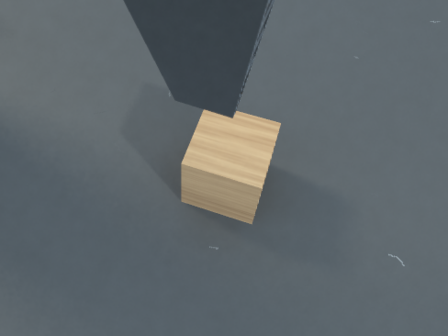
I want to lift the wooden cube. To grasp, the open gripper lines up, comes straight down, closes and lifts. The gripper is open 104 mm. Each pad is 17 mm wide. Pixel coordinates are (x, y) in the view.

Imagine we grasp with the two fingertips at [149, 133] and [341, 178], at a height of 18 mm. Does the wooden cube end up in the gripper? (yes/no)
yes
